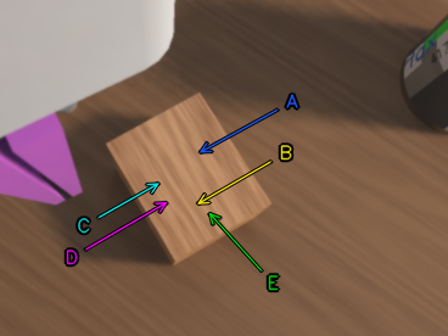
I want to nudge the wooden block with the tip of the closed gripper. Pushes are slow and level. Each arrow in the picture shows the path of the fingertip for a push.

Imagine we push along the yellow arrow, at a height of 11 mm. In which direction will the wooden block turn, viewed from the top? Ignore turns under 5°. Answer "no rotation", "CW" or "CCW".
CW
